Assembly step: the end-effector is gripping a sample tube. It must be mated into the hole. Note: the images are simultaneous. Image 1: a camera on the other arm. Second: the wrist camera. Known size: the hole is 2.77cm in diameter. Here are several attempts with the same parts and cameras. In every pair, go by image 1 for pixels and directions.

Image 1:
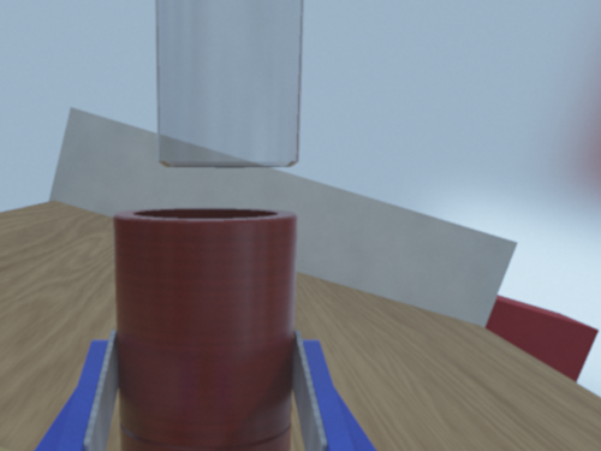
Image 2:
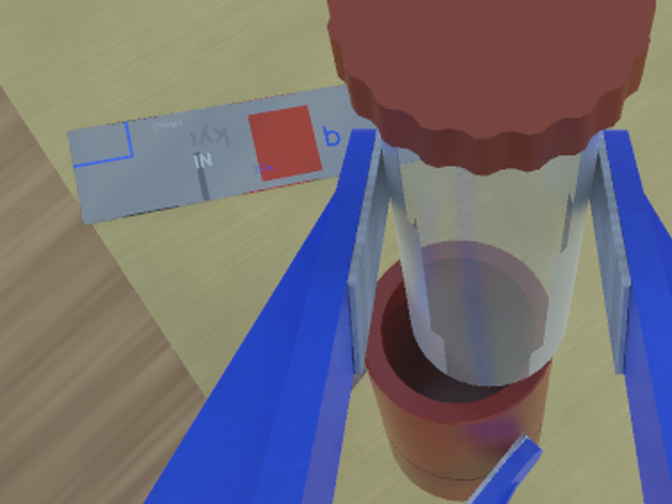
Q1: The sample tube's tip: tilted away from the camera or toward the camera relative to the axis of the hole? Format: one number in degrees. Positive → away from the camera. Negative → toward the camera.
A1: 0.0
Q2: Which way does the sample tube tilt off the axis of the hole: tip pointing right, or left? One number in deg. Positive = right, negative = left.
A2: 0.0
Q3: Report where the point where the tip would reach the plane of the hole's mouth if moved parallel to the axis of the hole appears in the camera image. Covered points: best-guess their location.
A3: x=227, y=211

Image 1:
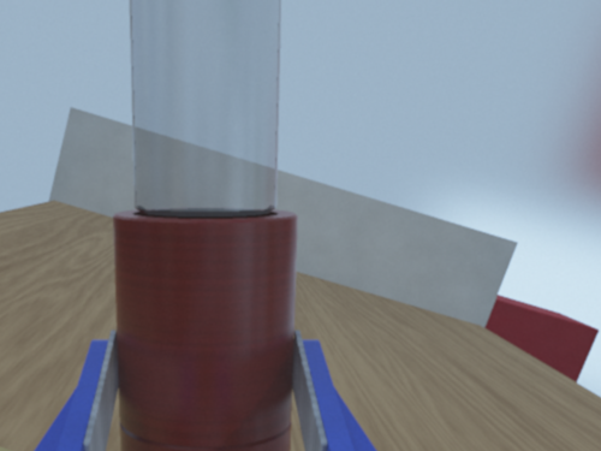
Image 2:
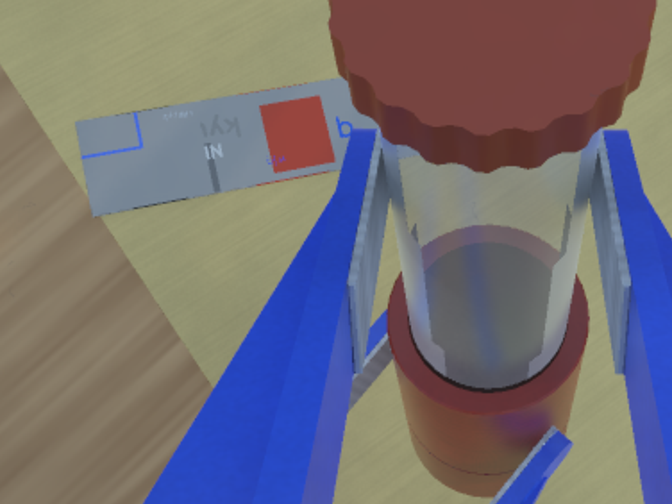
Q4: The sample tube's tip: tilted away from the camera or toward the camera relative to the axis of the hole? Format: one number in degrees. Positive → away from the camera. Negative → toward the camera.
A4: -0.3
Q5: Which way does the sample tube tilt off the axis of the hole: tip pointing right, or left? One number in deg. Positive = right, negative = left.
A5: 0.1
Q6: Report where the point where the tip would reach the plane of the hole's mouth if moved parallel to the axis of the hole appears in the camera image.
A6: x=205, y=213

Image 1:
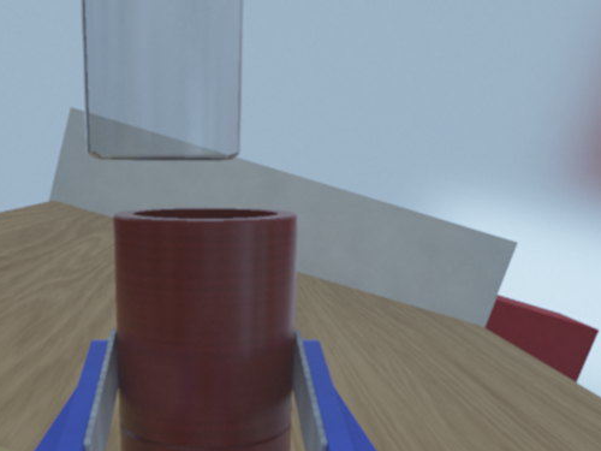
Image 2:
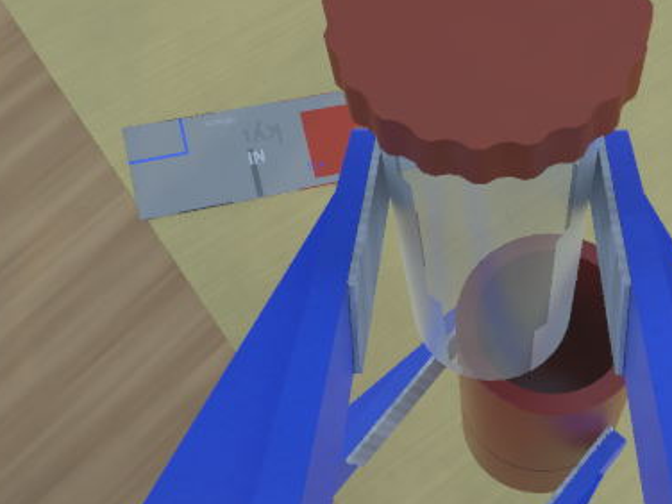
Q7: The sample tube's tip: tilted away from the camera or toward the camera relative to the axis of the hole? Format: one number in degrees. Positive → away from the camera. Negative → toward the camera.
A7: 1.3
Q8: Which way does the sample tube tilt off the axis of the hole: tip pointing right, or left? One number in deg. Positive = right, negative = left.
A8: -0.5
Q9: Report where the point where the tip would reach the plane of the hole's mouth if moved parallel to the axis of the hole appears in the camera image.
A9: x=164, y=216

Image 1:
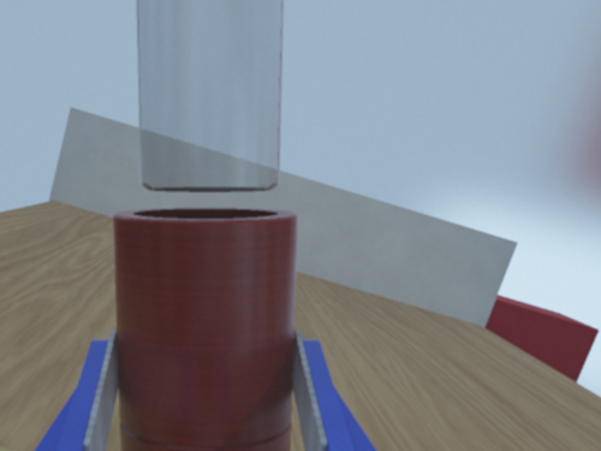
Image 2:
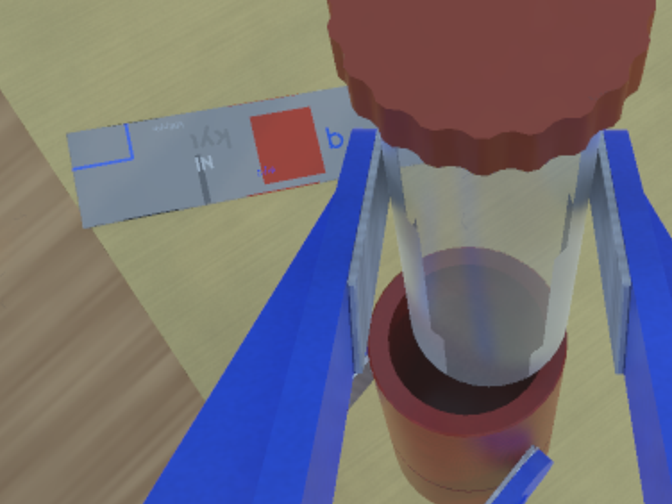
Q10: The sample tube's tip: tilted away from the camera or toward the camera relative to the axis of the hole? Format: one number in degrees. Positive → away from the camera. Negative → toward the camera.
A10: 0.0
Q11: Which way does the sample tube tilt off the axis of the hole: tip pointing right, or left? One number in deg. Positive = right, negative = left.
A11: 0.0
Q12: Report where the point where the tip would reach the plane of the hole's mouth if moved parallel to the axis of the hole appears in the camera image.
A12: x=209, y=211

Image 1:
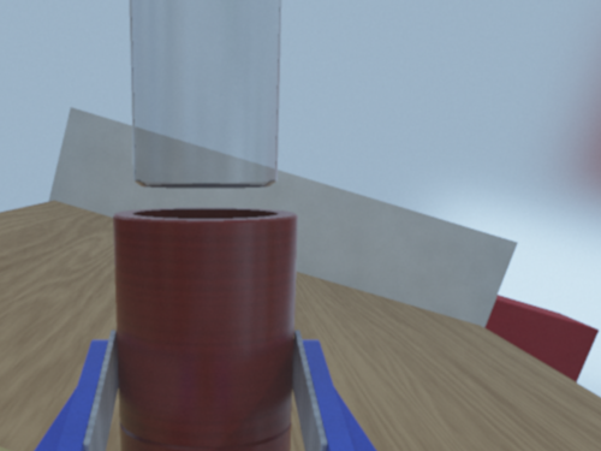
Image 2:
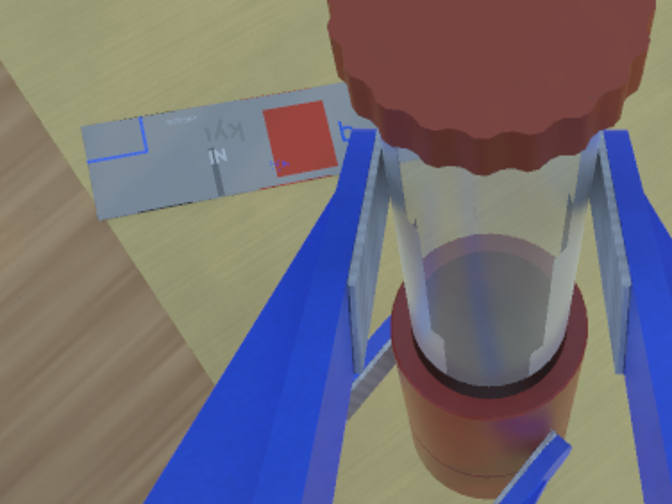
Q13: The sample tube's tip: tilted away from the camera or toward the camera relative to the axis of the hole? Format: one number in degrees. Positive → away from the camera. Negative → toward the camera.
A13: 0.0
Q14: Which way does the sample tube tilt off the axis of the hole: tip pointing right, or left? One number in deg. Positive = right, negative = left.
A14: 0.0
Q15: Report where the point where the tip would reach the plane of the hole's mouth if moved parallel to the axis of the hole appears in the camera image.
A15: x=205, y=213

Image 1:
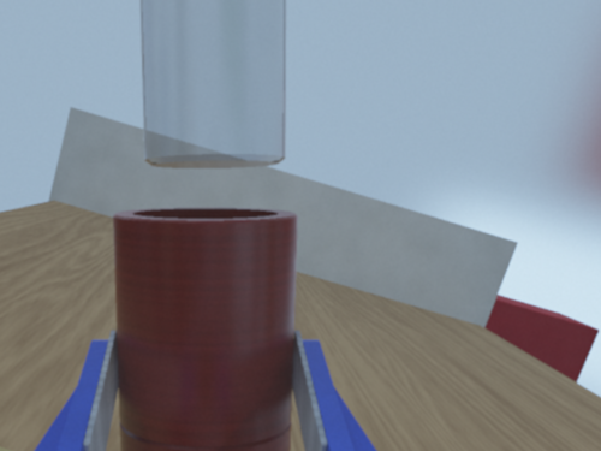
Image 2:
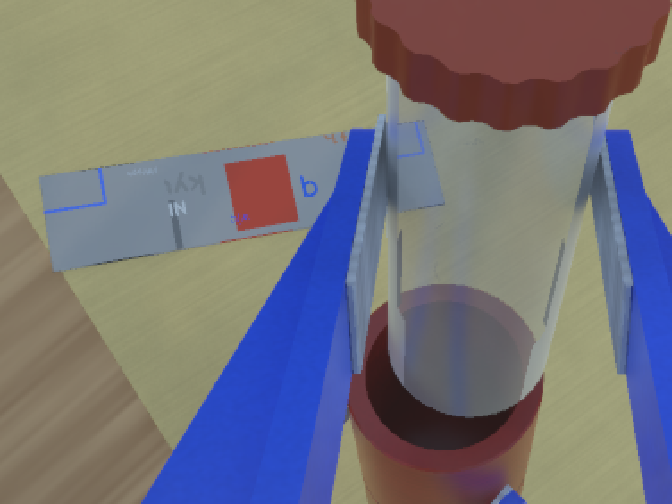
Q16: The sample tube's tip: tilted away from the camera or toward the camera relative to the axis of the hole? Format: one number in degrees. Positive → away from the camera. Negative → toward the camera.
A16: -4.1
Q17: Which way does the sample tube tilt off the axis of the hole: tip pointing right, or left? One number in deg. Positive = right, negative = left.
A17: 0.9
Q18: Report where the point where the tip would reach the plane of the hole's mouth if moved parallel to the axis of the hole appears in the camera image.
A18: x=214, y=211
